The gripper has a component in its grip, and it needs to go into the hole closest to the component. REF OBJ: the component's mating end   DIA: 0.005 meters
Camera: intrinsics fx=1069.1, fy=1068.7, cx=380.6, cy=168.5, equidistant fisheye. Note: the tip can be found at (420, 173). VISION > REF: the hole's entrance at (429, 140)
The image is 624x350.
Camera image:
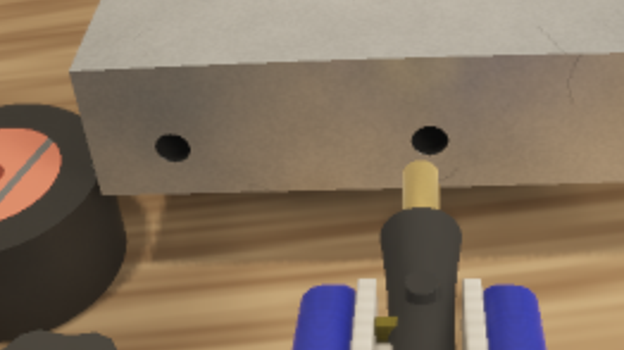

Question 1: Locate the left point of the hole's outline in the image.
(412, 141)
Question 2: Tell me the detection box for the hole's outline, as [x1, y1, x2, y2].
[412, 126, 447, 154]
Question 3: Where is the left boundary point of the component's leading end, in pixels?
(402, 174)
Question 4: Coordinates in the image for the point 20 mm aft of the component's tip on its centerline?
(421, 274)
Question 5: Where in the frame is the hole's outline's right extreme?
(447, 140)
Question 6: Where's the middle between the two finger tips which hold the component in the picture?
(419, 302)
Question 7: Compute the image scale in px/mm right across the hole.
6.8
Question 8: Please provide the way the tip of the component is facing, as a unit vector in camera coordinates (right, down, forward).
[0.02, -0.62, 0.79]
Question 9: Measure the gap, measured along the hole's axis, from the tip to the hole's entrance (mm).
10.6
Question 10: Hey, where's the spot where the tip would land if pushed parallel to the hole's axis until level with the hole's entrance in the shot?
(419, 127)
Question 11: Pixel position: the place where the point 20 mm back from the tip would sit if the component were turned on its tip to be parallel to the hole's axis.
(421, 276)
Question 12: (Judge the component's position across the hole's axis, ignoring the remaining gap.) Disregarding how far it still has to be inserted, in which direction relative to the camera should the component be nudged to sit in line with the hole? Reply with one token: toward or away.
away
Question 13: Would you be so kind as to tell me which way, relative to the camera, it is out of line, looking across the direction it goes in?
Toward the camera
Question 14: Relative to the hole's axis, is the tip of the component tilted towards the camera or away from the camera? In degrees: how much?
1.1° away
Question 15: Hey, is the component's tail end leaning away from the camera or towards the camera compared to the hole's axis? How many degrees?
1.1° towards
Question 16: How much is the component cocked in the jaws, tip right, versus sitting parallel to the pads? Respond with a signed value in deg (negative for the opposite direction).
-0.3
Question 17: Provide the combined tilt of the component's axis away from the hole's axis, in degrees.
1.1
